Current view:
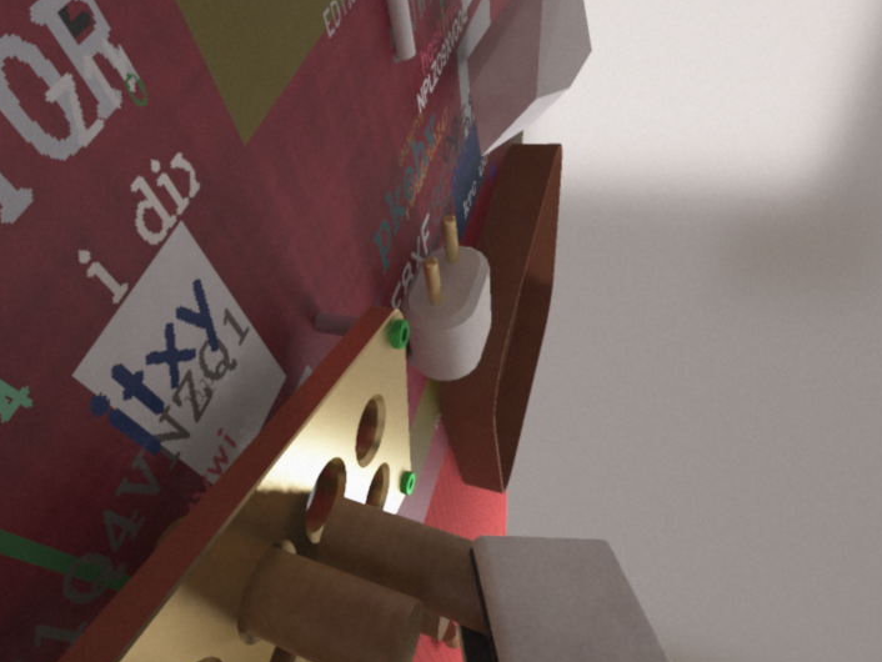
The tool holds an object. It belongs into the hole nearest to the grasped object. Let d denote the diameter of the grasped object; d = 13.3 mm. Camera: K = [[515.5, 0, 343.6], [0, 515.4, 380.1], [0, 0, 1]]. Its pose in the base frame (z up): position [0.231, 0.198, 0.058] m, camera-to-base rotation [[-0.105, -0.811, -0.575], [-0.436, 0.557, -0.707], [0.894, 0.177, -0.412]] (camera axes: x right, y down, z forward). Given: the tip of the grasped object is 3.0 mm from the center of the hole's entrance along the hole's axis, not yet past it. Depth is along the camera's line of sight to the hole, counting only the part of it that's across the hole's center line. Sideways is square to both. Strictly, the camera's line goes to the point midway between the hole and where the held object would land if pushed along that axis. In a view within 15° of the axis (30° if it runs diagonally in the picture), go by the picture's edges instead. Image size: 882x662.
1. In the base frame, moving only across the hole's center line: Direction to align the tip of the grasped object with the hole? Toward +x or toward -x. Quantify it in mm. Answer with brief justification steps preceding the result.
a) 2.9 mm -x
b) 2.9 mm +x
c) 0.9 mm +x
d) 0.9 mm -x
Move toward the bottom of the picture ≈ -5.3 mm, along [-0.57, 0.82, 0.00]
Move further from the camera ≈ 0.1 mm, along [-0.82, -0.57, 0.00]
x: -5.3 × -0.57 + 0.1 × -0.82 = 2.9 mm
Answer: b
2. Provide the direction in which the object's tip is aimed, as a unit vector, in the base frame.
[0.08, 0.02, -1.00]
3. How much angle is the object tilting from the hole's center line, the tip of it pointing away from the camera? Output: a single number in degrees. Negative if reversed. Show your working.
If it were straight, the object would be seen about 69° from end-on
It's seen about 73° from end-on
Its rear end leans 73 - 69 = 4° further from the camera, so its tip points nearer to the camera
Answer: -4
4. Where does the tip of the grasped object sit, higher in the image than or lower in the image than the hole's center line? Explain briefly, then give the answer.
Tip at [333, 531], hole at [327, 499]
Gap along the axis ≈ 3.0 mm
Pushed straight in, it lands at [319, 526]
Its miss has a component of 29.0 px toward the bottom of the picture
Scale that way ≈ 5.52 px/mm
Offset = 29.0 / 5.52 = 5.3 mm
Answer: lower
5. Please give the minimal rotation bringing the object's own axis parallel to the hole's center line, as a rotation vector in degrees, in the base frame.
[-1, 5, 0]
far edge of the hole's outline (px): [340, 504]
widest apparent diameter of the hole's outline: 75 px
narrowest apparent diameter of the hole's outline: 28 px
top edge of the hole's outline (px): [338, 464]
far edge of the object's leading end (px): [343, 533]
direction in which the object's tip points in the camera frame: [-0.91, -0.23, 0.35]
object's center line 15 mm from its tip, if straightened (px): [410, 557]
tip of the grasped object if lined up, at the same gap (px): [342, 503]
